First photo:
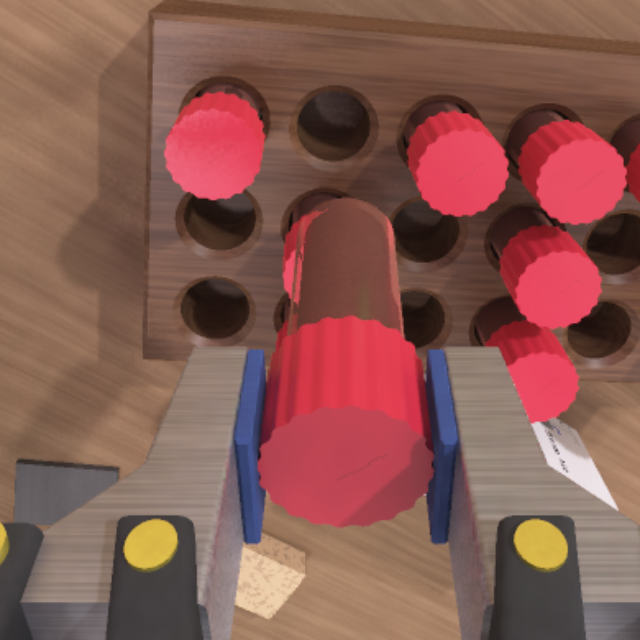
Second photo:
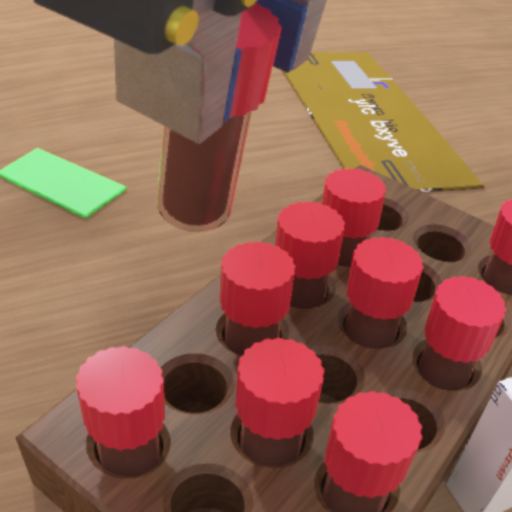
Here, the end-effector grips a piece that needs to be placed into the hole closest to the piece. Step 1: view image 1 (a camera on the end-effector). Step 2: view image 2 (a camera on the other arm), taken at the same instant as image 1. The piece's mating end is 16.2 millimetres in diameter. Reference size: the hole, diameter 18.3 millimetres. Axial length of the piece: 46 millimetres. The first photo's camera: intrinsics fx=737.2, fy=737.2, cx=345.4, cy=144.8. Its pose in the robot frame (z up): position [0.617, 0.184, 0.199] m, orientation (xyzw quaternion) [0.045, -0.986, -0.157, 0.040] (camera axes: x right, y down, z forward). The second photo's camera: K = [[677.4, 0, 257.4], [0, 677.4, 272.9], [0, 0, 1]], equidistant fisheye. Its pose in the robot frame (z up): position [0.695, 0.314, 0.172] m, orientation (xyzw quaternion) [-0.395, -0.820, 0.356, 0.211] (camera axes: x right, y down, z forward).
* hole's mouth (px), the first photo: [334, 129]
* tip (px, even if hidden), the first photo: [345, 235]
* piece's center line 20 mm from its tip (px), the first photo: [345, 315]
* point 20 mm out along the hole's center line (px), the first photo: [338, 155]
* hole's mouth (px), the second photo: [194, 382]
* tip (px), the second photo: [193, 207]
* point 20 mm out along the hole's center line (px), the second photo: [194, 333]
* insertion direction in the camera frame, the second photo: [-0.07, 0.75, 0.66]
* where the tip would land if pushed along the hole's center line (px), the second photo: [193, 385]
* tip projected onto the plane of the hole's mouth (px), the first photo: [330, 130]
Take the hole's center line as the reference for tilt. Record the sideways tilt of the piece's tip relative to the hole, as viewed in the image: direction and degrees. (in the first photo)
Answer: Right, 5°
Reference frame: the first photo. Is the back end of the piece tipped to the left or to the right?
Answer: left
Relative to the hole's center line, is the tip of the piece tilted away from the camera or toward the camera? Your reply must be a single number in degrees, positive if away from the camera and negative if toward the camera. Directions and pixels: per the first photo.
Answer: -9
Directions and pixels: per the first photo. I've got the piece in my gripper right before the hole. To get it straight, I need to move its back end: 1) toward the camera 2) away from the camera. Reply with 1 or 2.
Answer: 1
